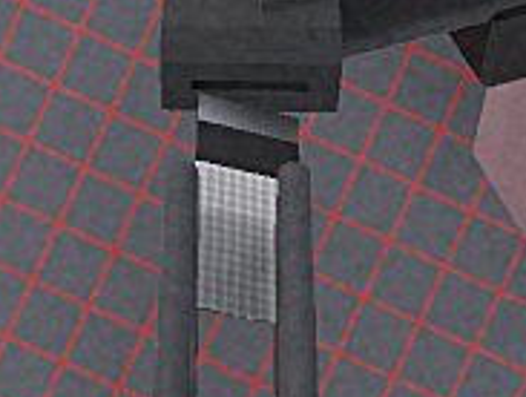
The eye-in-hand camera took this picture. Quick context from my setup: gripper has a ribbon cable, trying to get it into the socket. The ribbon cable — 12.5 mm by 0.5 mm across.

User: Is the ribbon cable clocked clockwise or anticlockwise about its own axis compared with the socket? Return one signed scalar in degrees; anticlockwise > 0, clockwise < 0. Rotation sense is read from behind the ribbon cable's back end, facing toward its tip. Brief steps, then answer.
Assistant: Across its tip, its midline runs from (199, 94) to (297, 118)
Matched to the socket, that would run from (196, 105) to (300, 107)
So it's rolled about 19° clockwise
Answer: -19
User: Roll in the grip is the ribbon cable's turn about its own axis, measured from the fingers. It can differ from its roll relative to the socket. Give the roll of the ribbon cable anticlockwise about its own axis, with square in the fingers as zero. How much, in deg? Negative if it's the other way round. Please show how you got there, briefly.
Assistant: Across its tip, its midline runs from (199, 94) to (297, 118)
Square in the fingers, that would run from (196, 106) to (300, 107)
So it's rolled about 20° clockwise
Answer: -20
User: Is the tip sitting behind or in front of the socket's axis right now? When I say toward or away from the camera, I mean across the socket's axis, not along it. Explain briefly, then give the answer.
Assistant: Tip at (248, 106), socket at (250, 87)
Gap along the axis ≈ 1.6 mm
Pushed straight in, it lands at (248, 96)
Its miss has a component of 8.7 px away from the viewer
Scale that way ≈ 5.59 px/mm
Offset = 8.7 / 5.59 = 1.6 mm
Answer: behind
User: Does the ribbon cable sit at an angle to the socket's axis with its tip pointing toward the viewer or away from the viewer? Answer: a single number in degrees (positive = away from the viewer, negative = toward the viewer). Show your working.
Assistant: If it were straight, the ribbon cable would be seen about 49° from end-on
It's seen about 49° from end-on
Its back end leans 49 - 49 = 0°
Answer: 0
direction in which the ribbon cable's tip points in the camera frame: [0.02, -0.74, 0.67]
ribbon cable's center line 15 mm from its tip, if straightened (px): (248, 208)
